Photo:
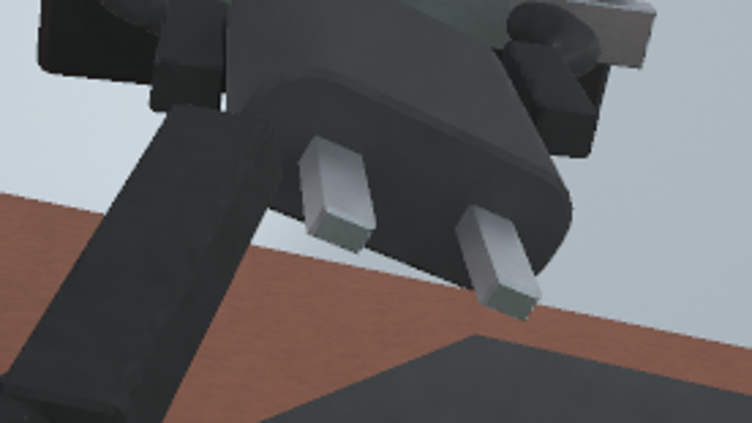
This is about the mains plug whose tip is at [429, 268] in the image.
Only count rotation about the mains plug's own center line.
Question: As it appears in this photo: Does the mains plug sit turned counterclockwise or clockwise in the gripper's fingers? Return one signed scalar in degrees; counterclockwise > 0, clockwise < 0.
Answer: -20
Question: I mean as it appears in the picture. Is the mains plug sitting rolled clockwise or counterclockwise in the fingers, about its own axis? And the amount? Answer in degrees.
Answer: Clockwise, 20°
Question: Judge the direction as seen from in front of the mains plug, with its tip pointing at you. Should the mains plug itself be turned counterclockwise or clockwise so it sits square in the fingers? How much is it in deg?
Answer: Counterclockwise, 20°
